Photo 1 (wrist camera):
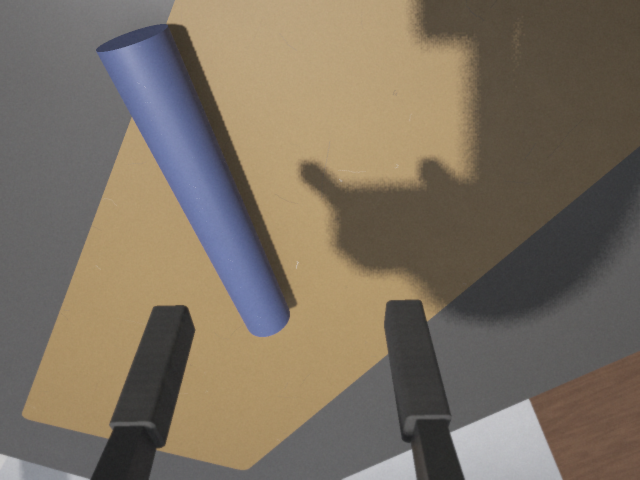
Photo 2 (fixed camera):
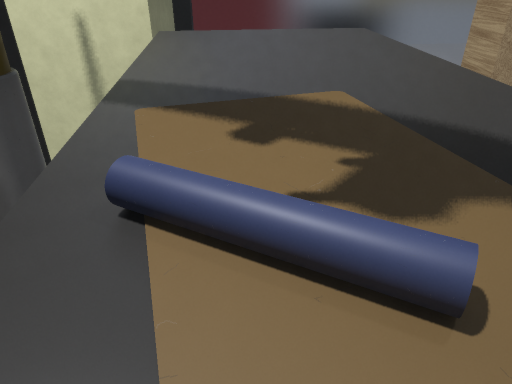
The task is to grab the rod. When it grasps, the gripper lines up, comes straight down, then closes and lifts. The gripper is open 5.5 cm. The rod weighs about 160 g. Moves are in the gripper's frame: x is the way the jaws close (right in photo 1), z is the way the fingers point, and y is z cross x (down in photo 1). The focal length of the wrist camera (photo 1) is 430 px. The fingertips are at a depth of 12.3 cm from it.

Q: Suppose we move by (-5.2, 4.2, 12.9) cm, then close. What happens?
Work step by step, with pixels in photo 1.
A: Open fingertips: (165, 194) and (260, 191)
Their height above the table: 1.4 cm
Way in: clear.
The fingers overlap it by 2.0 cm from their tips.
Width at the pads: 3.5 cm
Once gripped, the pads press on it about 10° from head-on.
Weight: about 160 g
Center of mass: (217, 212), 1.2 cm horizontally from the middle of where it's gripped
The pads can hold that.
Answer: It's held firmly, and lifts cleanly.
